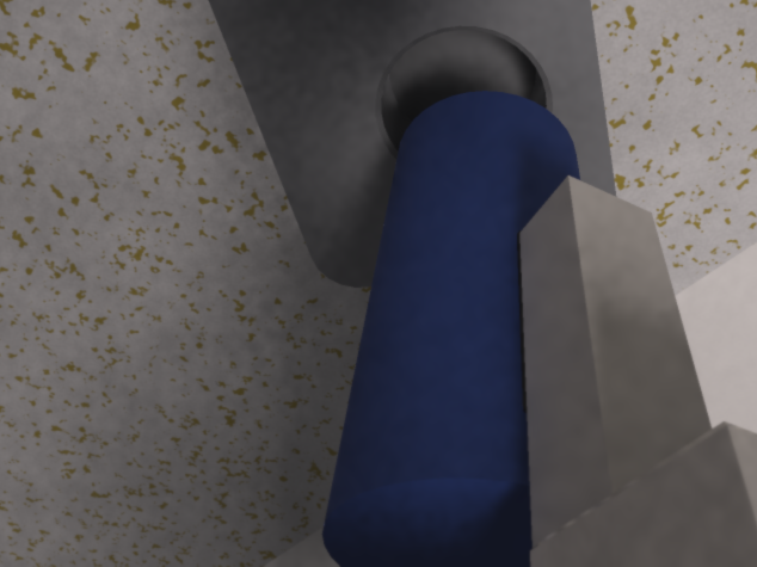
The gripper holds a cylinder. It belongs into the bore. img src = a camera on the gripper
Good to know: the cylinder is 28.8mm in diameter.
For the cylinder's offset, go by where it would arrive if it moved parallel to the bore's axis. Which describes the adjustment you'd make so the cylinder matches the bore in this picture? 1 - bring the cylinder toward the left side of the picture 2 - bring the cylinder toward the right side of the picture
1
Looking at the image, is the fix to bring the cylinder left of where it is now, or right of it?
The fix is to bring it left.
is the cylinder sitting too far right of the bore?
yes
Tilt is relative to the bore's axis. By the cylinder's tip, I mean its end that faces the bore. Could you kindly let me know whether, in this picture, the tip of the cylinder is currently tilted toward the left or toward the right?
The tip is tilted toward the right.
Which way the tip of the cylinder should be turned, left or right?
It should be turned to the left.
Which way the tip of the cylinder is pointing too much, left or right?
It points too much to the right.
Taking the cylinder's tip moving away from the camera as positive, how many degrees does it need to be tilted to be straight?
10°
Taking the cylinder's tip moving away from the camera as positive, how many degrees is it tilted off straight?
-10°
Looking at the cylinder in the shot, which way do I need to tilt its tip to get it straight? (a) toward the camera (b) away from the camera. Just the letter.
b
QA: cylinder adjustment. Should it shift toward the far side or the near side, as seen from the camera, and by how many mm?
Near side, 4 mm
